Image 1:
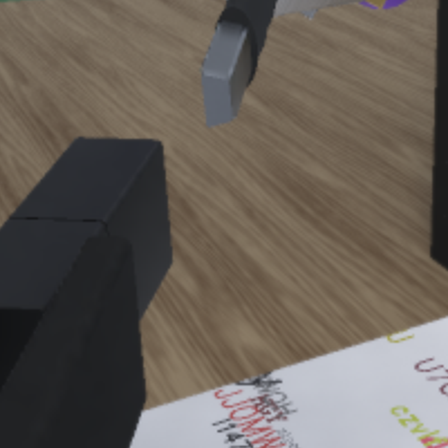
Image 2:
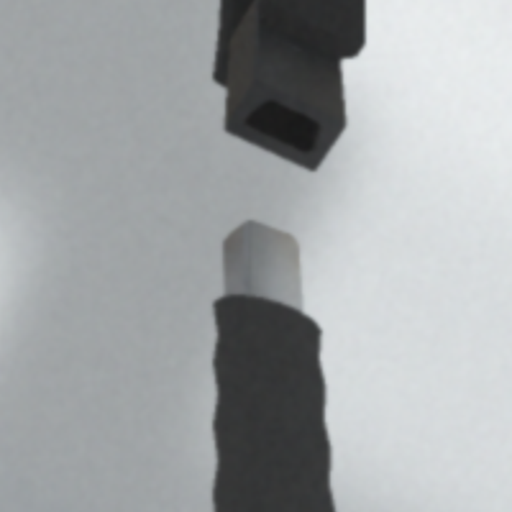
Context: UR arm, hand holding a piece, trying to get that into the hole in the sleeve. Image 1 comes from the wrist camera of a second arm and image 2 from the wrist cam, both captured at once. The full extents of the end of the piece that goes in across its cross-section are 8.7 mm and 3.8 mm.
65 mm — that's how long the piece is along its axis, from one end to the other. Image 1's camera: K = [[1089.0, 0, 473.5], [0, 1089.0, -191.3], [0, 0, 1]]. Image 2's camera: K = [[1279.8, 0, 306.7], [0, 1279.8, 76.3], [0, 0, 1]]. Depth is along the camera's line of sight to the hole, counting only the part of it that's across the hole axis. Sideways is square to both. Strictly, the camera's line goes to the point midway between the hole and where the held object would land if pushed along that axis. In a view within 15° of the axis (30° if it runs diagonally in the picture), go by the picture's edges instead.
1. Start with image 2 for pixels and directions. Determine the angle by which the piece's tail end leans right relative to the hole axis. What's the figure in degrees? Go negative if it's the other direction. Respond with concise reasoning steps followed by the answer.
Tip at (264, 236)
30 mm back along its center line: (274, 467)
If it were straight, that would be at (261, 438)
The difference has a component of 12.5 px right
At about 10.93 px/mm, that's 12.5 / 10.93 = 1.1 mm
Its tail end leans asin(1.1 / 30) = 2° that way, so its tip points left
Answer: 2
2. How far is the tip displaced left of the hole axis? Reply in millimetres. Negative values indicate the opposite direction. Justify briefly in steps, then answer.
Tip at (264, 236), hole at (285, 126)
Gap along the axis ≈ 26.4 mm
Pushed straight in, it lands at (266, 112)
Its miss has a component of 18.8 px left
Scale that way ≈ 7.74 px/mm
Offset = 18.8 / 7.74 = 2.4 mm
Answer: 2.4
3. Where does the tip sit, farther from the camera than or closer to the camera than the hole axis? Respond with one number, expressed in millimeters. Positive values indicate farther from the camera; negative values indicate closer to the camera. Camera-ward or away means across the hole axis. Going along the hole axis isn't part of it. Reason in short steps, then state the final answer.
Image 2: tip at (264, 236), hole at (285, 126)
Image 1: tip at (217, 101), hole at (123, 202)
Let g be the gap along the axis, d the offset away from image 2's camera, and s the offset to the right in image 2
s ≈ -2.4 mm
In image 2 it looks 12.2 mm out along the axis: 0.53 g + 0.85 d + 0.01 s = 12.2
In image 1 it looks 15.0 mm out along the axis: 0.63 g - 0.08 d + 0.77 s = 15.0
Solving: g = 26.5 mm, d = -2.1 mm
Answer: -2.1
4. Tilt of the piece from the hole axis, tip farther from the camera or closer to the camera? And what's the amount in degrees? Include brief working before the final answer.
Tip at (264, 236)
30 mm back along its center line: (274, 467)
If it were straight, that would be at (261, 438)
The difference has a component of 31.3 px farther from the camera
At about 7.85 px/mm, that's 31.3 / 7.85 = 4.0 mm
Its tail end leans asin(4.0 / 30) = 8° that way, so its tip points closer to the camera
Answer: Closer, 8 deg
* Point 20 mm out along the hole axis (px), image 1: (191, 102)
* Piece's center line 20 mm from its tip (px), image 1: (246, 18)
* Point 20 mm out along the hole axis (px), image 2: (286, 218)
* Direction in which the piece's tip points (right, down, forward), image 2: [-0.06, -0.61, 0.79]
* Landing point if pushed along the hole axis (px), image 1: (134, 231)
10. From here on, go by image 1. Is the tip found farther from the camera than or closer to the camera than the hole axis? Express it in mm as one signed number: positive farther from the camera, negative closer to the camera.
2.2
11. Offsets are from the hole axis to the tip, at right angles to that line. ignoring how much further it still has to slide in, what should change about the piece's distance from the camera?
make it closer
